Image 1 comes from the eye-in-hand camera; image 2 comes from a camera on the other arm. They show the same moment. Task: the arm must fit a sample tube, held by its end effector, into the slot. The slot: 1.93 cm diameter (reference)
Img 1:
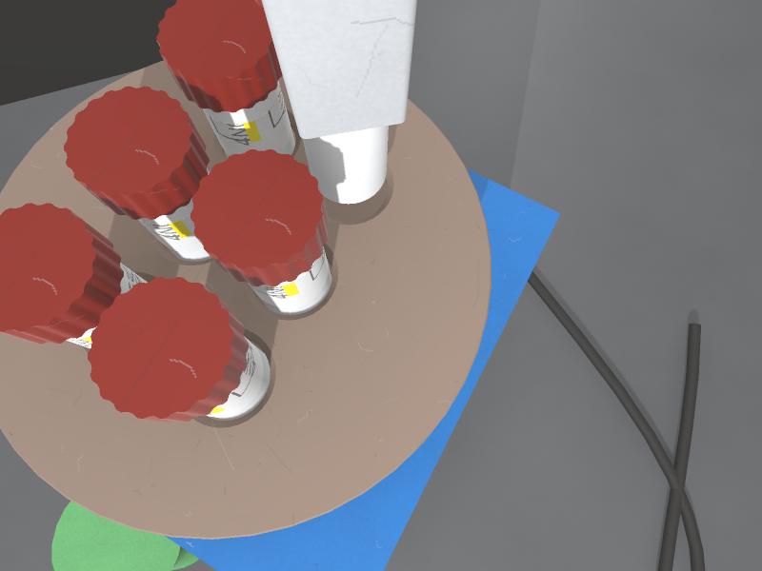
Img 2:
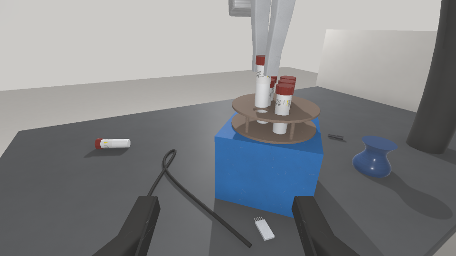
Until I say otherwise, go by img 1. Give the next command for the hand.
It's lined up and straight, so guide it straight in.
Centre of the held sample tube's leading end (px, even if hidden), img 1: (348, 171)
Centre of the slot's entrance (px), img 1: (349, 184)
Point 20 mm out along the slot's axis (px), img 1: (344, 138)
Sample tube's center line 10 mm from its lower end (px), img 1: (346, 148)
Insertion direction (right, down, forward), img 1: [0.00, 0.30, 0.95]
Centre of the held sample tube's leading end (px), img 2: (261, 106)
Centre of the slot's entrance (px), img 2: (261, 109)
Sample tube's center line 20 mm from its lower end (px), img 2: (262, 91)
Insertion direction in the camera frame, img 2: [-0.02, 0.91, 0.42]
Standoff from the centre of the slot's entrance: 5 mm
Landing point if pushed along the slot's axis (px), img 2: (260, 109)
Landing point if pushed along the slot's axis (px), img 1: (350, 182)
